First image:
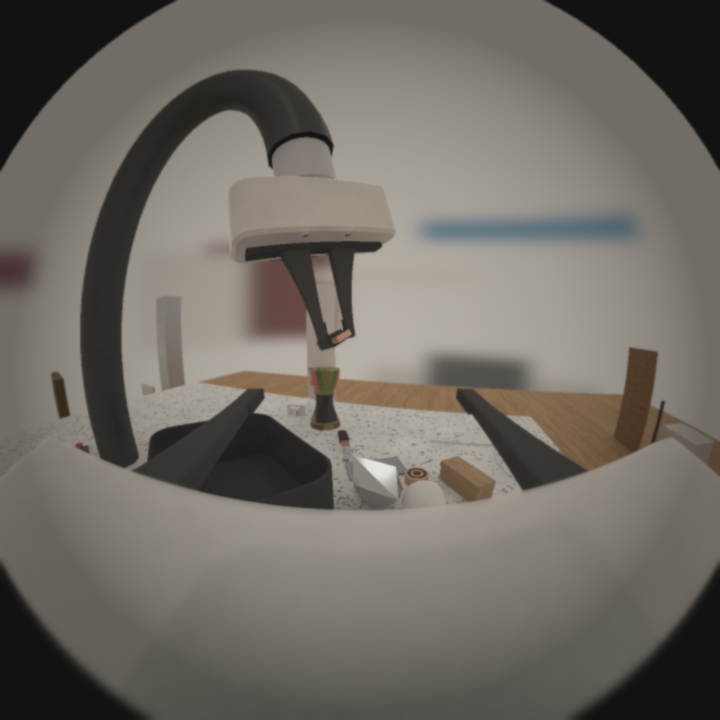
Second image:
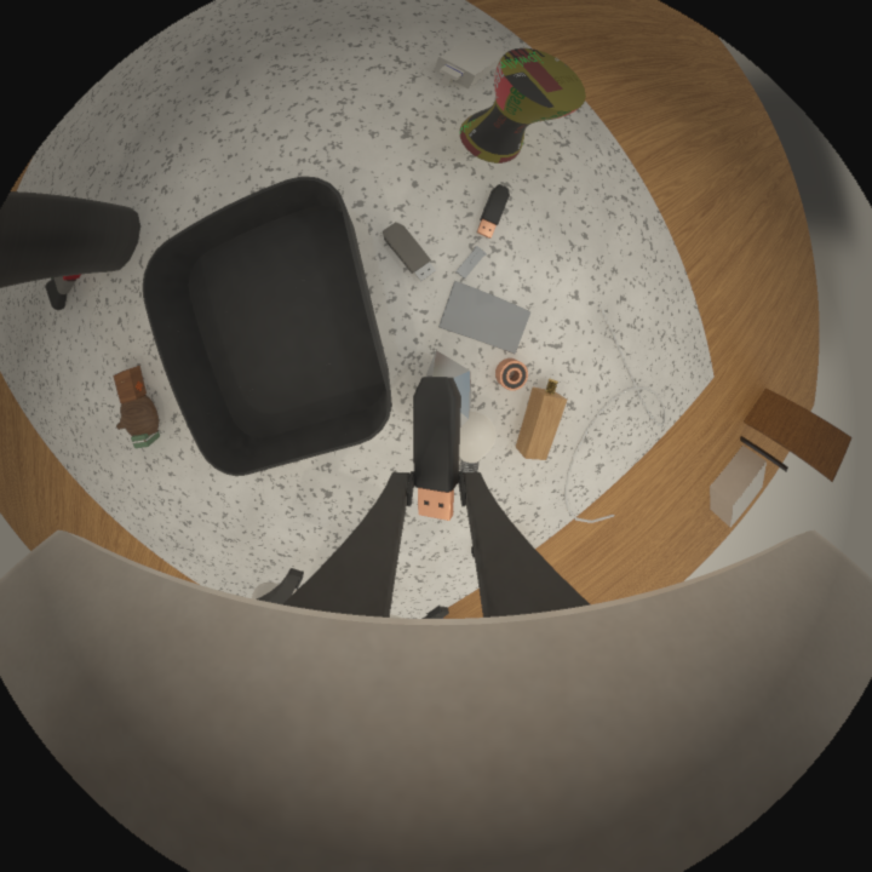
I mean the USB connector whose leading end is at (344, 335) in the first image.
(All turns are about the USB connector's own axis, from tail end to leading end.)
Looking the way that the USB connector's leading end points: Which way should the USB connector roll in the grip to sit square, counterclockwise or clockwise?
Counterclockwise
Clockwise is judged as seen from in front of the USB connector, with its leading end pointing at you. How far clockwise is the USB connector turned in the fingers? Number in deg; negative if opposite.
-19.2
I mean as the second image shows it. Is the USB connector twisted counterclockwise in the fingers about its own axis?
No
